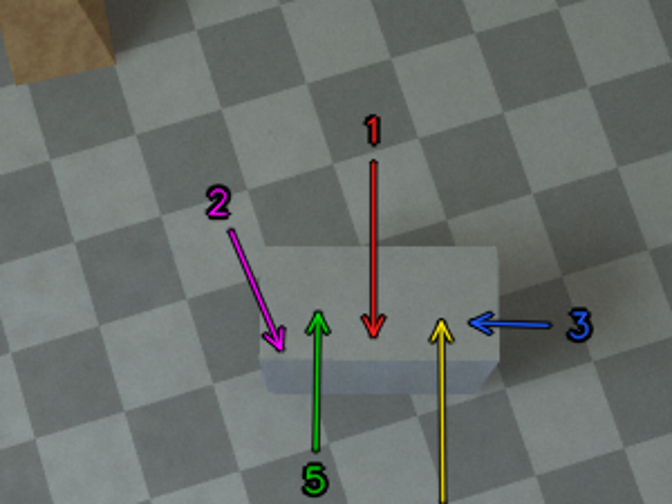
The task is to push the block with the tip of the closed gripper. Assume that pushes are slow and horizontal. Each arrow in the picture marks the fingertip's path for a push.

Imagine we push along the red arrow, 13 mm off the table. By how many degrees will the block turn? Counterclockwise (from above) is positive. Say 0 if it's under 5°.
0
